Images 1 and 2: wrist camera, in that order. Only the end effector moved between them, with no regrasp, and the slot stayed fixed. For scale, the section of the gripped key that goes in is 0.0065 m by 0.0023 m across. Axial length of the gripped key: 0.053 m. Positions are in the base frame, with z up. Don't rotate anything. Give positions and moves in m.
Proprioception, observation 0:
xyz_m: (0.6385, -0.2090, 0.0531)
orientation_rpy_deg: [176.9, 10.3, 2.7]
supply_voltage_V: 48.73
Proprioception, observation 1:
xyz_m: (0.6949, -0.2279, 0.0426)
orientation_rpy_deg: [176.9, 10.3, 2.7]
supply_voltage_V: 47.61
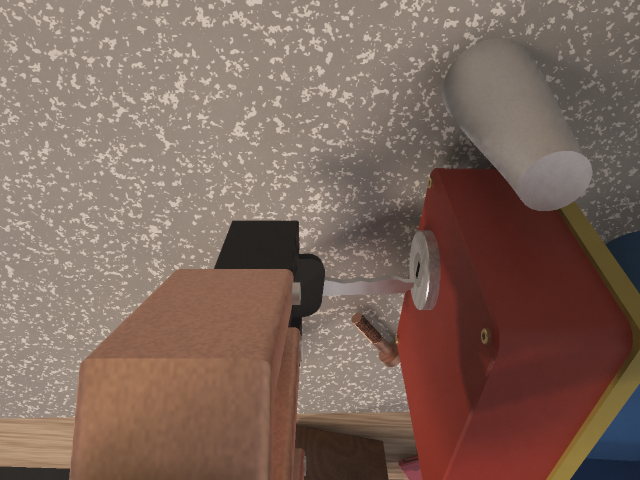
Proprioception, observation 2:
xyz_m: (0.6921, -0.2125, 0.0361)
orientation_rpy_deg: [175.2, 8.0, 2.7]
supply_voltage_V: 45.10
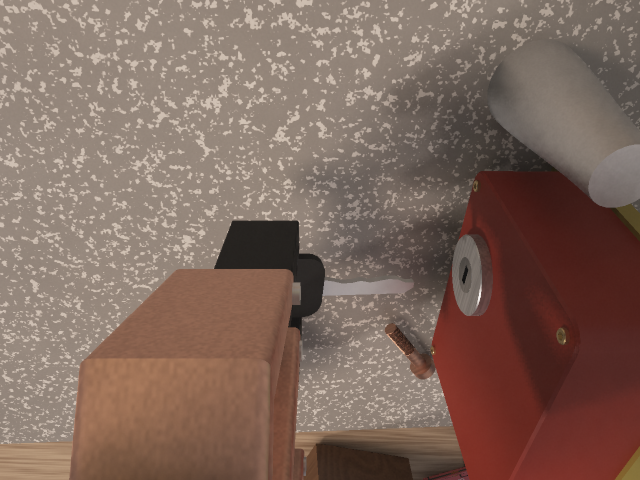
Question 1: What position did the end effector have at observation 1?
(0.6949, -0.2279, 0.0426)

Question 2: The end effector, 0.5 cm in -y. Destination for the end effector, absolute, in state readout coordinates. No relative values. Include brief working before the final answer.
Now at (0.6921, -0.2125, 0.0361)
Move by (0.0000, -0.0050, 0.0000)
x: 0.6921 + 0.0000 = 0.6921
y: -0.2125 - 0.0050 = -0.2175
z: 0.0361 + 0.0000 = 0.0361
Final answer: (0.6921, -0.2175, 0.0361)

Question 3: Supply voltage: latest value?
45.10 V
